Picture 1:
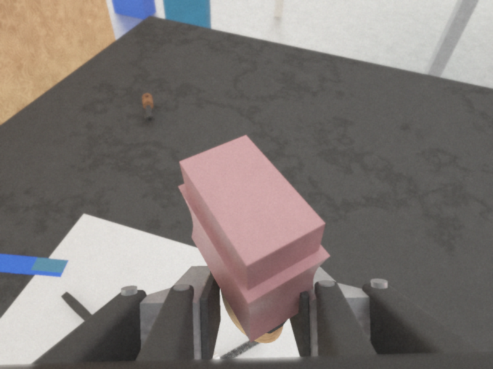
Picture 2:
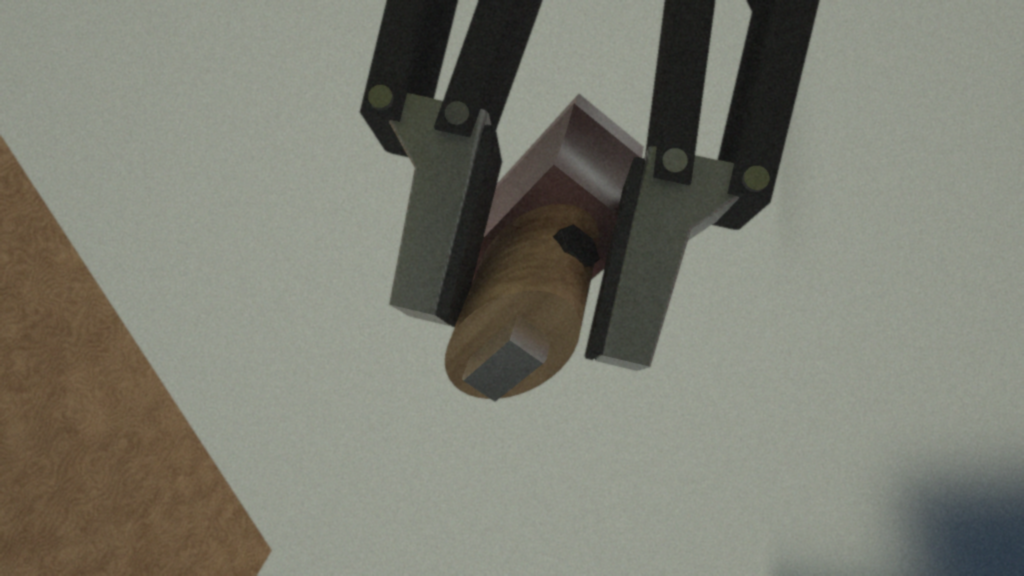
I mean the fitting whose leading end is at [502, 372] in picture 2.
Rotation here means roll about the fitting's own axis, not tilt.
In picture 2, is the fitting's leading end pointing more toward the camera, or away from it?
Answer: Toward
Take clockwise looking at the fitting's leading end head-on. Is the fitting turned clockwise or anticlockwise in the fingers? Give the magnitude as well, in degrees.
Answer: 29° clockwise
